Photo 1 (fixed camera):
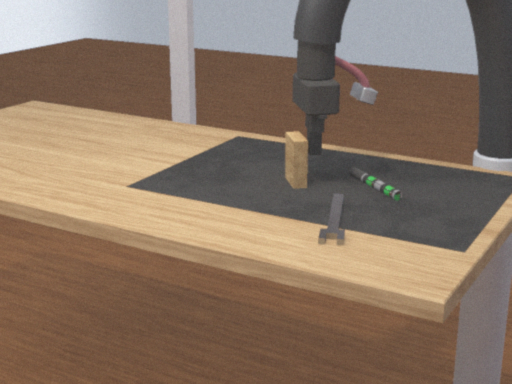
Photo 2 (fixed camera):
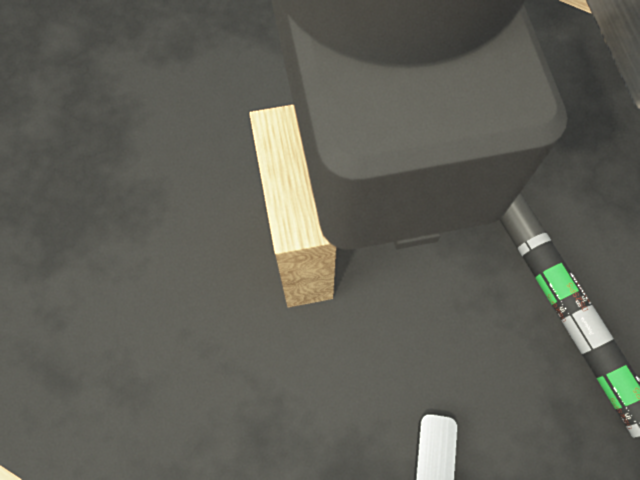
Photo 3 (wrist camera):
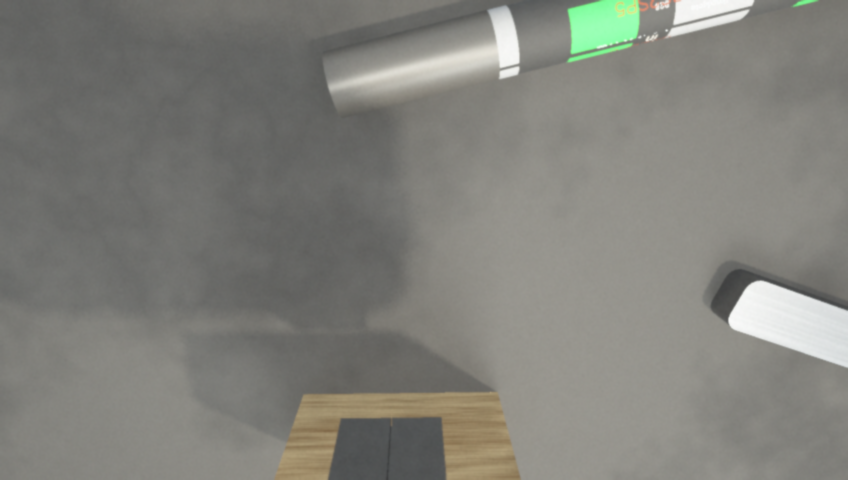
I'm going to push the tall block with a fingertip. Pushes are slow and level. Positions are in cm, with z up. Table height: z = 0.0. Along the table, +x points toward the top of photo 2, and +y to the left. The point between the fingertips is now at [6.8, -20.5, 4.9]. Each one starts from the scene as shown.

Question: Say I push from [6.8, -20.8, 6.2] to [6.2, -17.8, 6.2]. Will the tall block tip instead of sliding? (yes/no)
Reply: yes

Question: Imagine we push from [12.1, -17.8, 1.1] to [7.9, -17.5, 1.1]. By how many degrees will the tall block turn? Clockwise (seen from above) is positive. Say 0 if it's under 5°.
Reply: 0

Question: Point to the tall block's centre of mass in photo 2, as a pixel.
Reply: [295, 215]
